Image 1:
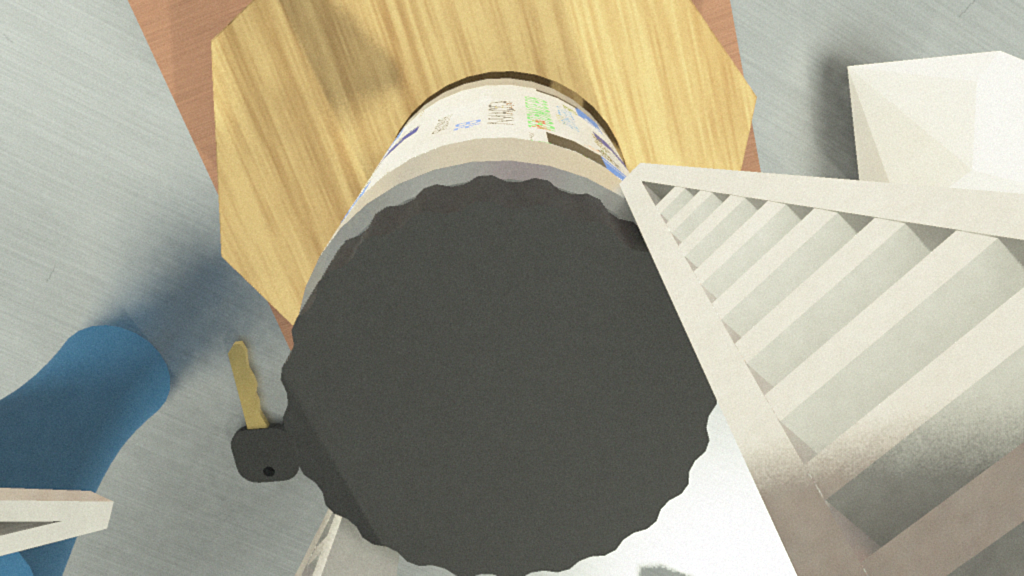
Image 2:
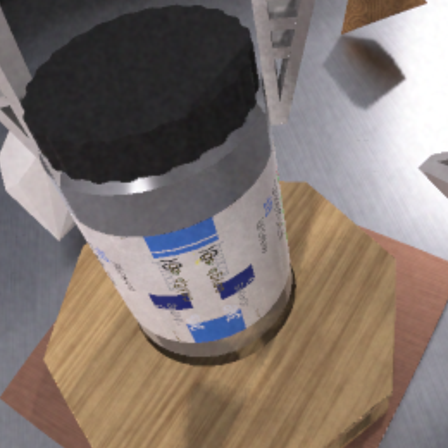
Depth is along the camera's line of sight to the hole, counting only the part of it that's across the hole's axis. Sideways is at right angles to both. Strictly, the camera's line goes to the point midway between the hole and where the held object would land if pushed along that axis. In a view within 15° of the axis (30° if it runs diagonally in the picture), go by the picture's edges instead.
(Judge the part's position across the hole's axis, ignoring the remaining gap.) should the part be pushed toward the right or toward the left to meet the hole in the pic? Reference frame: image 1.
toward the right
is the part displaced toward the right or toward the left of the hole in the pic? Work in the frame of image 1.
toward the left
